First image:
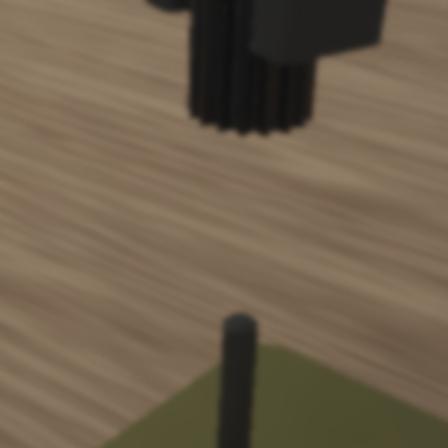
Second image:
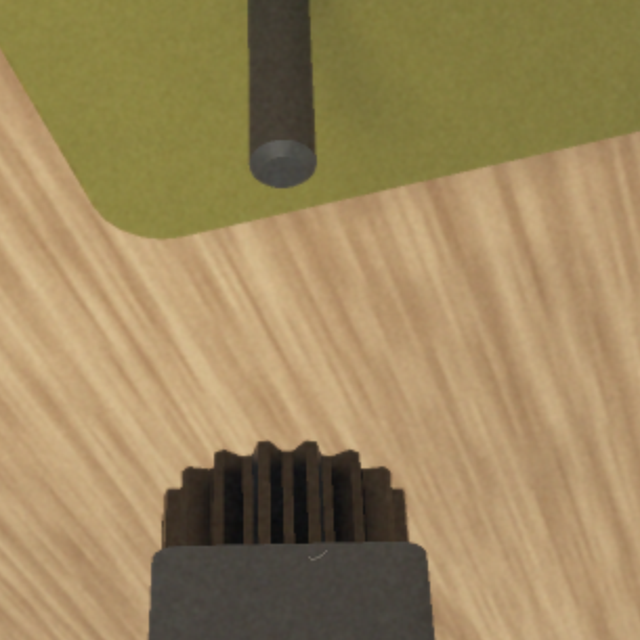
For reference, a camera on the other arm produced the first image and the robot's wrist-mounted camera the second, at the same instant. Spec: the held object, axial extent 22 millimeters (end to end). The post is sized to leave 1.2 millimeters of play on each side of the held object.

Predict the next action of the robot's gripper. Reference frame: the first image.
It's lined up and straight, so push it straight on.
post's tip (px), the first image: (241, 318)
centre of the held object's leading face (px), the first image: (250, 112)
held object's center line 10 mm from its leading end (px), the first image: (253, 58)
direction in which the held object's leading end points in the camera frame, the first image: [-0.02, 0.85, 0.53]
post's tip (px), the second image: (283, 172)
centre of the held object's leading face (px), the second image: (284, 510)
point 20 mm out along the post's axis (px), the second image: (286, 312)
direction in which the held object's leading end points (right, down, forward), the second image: [0.00, -0.80, 0.61]
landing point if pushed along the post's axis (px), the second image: (276, 172)
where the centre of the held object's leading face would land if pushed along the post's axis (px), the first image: (238, 319)
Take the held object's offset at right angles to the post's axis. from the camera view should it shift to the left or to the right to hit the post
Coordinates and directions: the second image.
to the right
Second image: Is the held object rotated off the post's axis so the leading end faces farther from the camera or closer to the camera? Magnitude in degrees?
0 degrees
